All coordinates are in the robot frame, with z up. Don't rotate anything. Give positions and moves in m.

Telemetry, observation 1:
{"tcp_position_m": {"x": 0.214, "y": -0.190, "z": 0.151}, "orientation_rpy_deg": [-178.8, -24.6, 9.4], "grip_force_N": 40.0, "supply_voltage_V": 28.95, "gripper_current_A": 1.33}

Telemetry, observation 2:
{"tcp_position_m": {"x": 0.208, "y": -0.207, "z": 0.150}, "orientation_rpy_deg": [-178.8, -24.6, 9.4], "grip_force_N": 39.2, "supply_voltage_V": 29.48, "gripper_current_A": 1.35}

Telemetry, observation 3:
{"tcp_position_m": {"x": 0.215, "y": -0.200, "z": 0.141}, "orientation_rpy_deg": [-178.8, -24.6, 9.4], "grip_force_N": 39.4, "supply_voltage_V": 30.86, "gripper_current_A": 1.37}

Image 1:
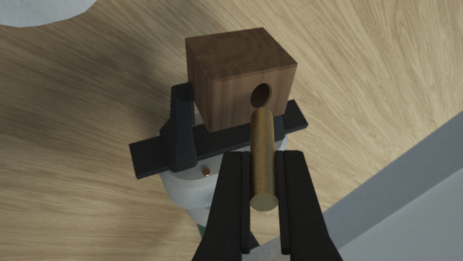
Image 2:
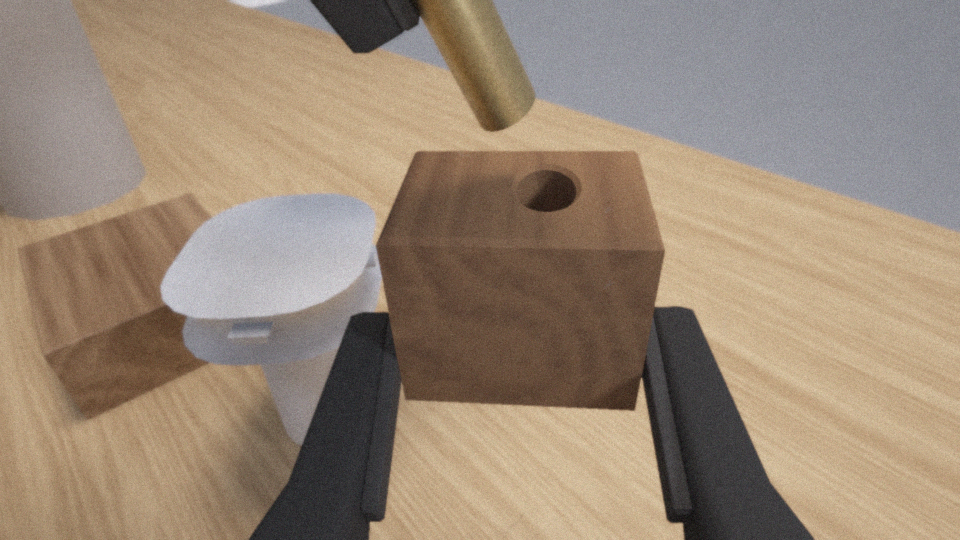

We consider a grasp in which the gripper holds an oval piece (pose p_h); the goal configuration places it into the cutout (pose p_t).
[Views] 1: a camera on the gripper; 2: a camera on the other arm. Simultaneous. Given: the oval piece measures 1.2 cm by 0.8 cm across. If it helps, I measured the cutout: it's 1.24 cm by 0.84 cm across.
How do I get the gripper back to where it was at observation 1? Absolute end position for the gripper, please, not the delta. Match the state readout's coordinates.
{"x": 0.214, "y": -0.190, "z": 0.151}
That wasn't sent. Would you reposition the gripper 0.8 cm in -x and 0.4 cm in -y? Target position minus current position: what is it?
{"x": -0.008, "y": -0.004, "z": 0.000}
